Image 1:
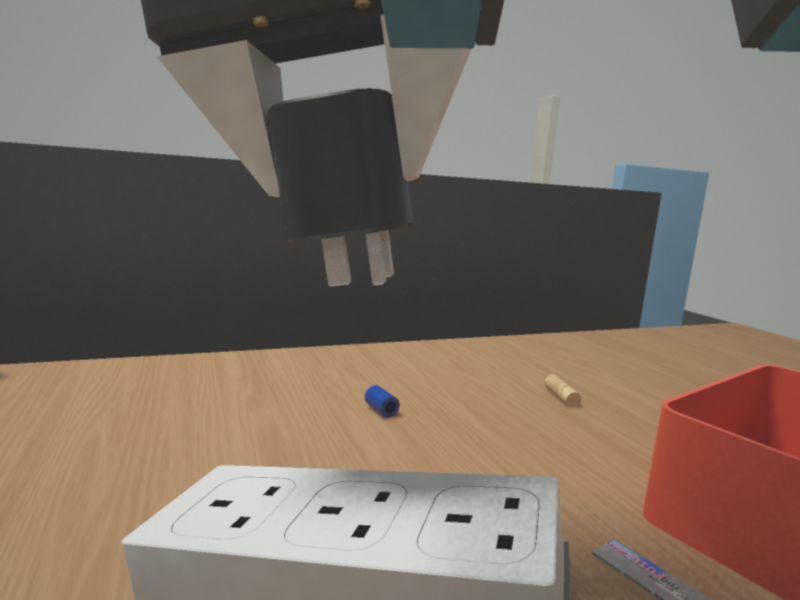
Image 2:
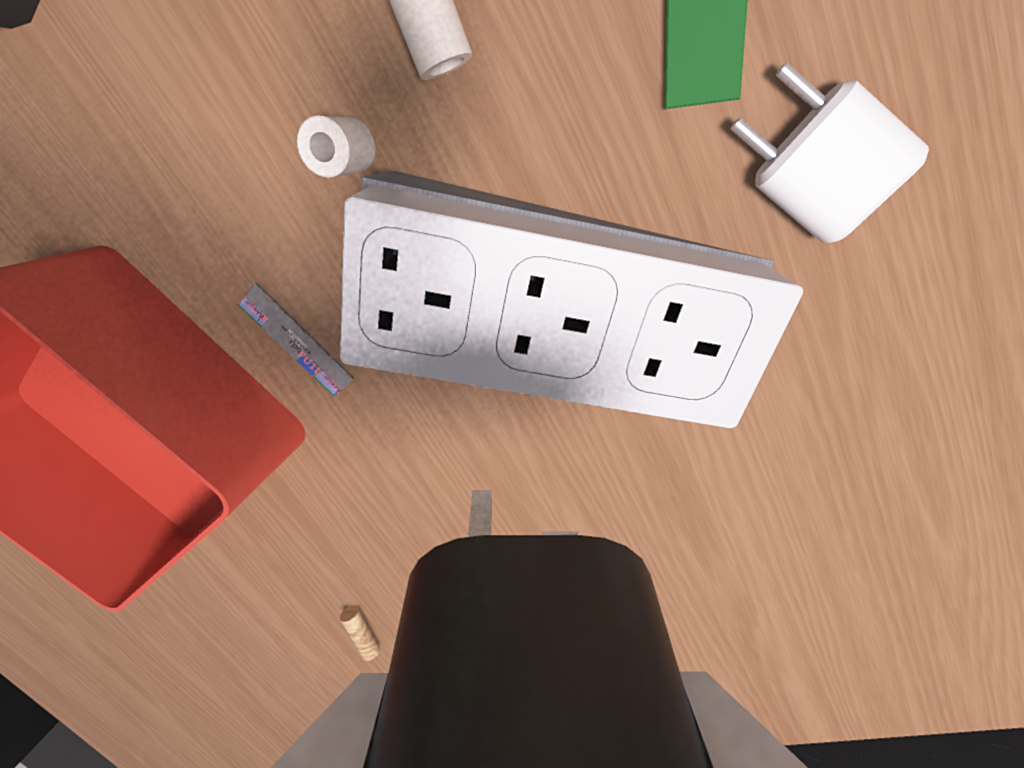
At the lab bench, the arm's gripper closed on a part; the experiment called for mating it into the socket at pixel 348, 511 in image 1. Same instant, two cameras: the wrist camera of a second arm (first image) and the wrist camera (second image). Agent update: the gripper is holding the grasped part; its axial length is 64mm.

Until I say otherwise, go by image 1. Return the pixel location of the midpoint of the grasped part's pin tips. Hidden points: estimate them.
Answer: x=359, y=282

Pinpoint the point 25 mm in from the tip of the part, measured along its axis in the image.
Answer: x=350, y=215

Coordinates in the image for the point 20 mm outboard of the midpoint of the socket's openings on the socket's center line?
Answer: x=340, y=461

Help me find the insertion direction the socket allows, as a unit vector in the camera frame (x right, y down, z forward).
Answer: [0.13, 0.98, 0.15]

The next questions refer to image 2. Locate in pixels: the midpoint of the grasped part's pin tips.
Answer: x=526, y=536

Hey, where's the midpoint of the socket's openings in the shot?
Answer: x=555, y=321

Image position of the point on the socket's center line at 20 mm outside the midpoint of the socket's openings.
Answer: x=560, y=345

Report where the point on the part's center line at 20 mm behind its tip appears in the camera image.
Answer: x=529, y=616

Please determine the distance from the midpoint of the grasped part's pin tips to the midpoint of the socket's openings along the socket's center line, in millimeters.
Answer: 82

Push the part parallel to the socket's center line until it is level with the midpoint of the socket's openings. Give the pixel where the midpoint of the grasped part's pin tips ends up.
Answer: x=520, y=368

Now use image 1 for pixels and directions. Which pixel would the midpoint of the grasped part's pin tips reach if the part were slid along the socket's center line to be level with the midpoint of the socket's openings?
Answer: x=387, y=483

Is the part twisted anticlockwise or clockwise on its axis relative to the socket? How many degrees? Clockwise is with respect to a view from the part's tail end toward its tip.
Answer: 11.1 degrees anticlockwise

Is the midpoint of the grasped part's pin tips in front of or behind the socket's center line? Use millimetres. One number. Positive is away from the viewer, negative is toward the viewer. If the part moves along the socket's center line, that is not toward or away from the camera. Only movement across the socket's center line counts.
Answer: 15

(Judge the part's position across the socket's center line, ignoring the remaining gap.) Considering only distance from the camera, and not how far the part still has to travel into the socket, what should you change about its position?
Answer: Move it closer to the camera
